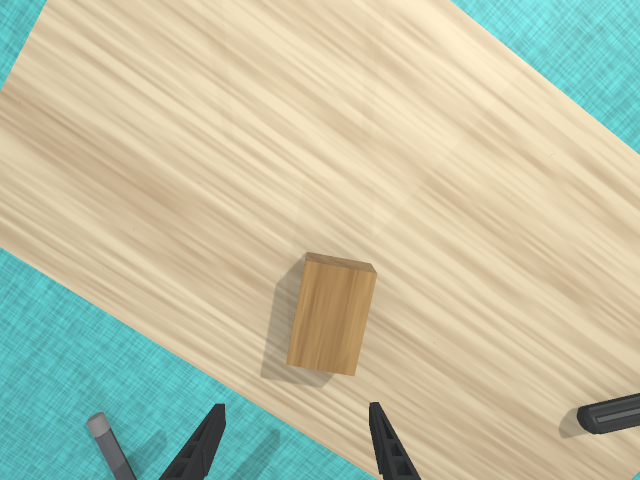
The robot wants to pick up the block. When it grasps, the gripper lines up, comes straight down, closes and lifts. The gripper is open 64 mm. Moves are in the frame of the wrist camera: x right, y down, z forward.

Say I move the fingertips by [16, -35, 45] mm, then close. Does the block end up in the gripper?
Yes.
